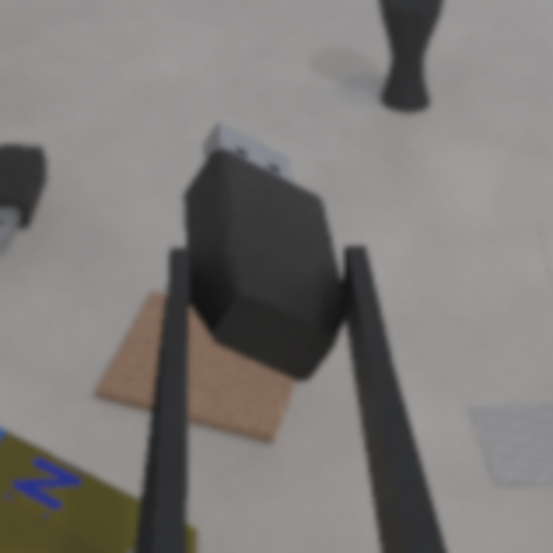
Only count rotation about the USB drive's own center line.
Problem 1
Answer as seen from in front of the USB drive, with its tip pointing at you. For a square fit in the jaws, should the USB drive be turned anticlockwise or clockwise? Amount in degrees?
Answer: Clockwise, 31°

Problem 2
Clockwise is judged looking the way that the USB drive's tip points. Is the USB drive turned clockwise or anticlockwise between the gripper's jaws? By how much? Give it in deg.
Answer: Clockwise, 31°

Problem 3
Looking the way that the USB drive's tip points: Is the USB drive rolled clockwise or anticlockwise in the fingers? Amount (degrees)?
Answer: Clockwise, 31°
